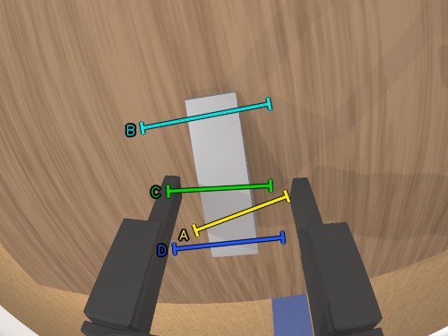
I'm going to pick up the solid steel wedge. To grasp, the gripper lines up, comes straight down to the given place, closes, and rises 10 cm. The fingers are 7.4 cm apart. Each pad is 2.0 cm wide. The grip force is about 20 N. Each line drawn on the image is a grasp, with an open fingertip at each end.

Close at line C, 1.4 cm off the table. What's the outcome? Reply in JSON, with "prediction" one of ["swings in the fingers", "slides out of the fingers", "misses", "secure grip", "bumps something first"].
{"prediction": "secure grip"}
